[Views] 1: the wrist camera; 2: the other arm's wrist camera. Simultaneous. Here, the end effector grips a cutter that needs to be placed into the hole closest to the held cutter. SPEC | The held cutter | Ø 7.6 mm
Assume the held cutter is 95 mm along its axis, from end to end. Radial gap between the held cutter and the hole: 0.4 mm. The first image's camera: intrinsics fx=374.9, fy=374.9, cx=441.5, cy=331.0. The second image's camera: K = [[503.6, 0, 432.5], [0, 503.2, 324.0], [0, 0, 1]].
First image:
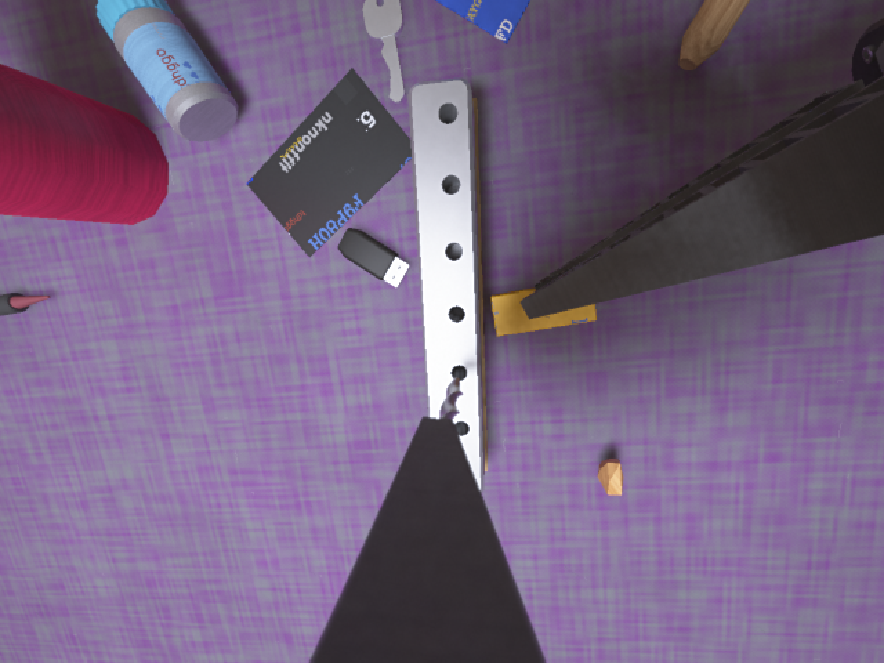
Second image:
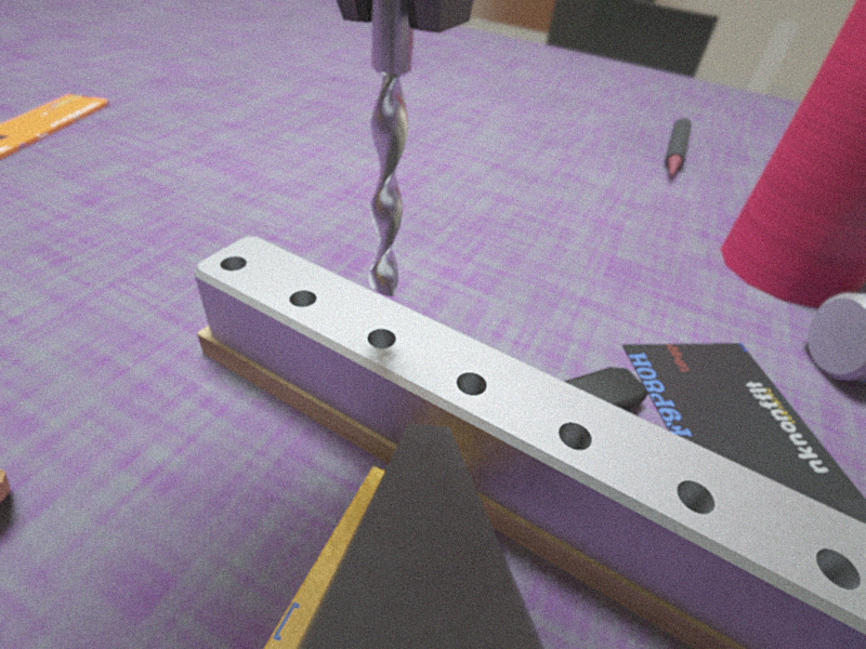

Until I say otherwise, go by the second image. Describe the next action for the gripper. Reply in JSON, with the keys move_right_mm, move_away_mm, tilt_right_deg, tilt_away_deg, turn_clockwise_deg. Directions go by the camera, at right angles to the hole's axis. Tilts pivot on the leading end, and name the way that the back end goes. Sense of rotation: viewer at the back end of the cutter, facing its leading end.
{"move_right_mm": 0.2, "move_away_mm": 0.3, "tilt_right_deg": 0, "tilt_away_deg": 0, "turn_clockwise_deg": 0}
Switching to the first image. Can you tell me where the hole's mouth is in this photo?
(459, 373)
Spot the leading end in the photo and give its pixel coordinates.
(456, 385)
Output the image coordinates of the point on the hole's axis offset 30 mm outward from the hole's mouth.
(453, 395)
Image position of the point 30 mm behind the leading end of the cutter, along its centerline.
(449, 413)
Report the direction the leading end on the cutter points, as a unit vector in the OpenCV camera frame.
[0.13, -0.20, 0.97]
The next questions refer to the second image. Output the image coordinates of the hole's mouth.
(381, 338)
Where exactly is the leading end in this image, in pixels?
(382, 289)
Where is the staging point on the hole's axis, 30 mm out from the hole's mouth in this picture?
(385, 249)
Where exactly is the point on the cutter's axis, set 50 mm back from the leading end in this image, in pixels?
(390, 84)
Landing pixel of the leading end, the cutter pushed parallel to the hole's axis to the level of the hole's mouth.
(381, 338)
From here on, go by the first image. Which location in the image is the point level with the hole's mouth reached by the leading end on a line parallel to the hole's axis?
(459, 373)
